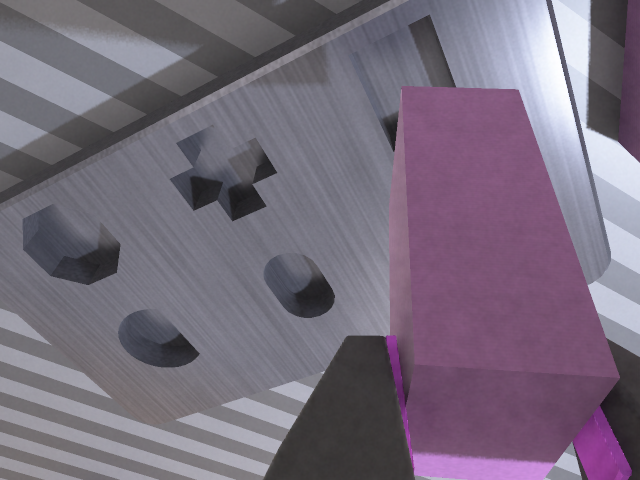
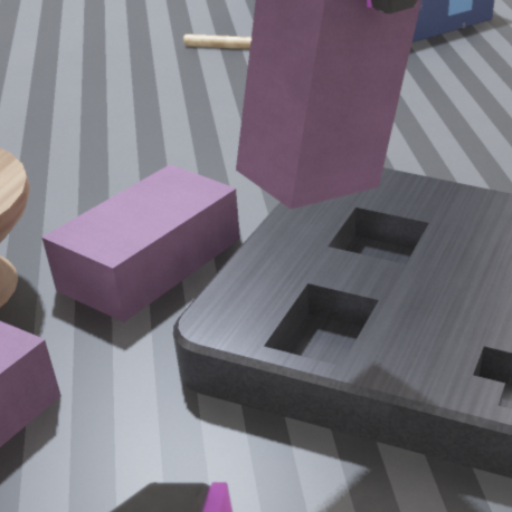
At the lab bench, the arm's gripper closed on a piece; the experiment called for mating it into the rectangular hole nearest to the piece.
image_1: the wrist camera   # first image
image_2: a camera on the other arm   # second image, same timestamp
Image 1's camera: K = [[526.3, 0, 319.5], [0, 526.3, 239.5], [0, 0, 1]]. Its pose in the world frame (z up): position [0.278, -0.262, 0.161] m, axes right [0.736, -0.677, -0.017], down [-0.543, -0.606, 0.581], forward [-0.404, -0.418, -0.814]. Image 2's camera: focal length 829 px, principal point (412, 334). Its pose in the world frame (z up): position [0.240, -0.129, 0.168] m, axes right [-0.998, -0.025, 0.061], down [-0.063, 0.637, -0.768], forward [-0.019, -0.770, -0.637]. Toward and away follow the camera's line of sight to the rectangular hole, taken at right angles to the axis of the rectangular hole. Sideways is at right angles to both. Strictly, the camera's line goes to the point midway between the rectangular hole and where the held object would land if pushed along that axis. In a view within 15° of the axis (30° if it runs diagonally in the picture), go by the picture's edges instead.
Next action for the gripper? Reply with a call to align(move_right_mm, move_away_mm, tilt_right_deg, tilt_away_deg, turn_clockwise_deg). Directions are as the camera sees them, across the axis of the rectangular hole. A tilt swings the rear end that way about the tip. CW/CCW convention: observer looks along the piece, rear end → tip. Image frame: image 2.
align(3.2, 1.1, -10, -3, -27)
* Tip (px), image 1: (446, 154)
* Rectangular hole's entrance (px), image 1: (410, 88)
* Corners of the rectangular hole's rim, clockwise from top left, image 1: (348, 55), (429, 14), (468, 119), (393, 152)
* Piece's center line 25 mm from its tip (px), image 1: (459, 243)
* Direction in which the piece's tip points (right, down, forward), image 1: [0.08, -0.71, 0.70]
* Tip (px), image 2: (309, 178)
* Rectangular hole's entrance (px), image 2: (323, 322)
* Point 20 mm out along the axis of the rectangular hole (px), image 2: (322, 265)
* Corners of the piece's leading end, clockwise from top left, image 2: (235, 170), (325, 152), (378, 187), (290, 209)
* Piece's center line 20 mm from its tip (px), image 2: (322, 102)
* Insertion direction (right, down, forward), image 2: [-0.06, 0.77, 0.64]
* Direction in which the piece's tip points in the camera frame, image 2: [-0.23, 0.80, 0.56]
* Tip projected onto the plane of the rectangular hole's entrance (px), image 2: (312, 324)
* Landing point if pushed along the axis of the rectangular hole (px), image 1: (415, 77)
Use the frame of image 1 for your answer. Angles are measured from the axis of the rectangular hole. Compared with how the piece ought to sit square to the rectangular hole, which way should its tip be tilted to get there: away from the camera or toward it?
Away from the camera
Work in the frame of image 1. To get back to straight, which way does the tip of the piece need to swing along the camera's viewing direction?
Away from the camera
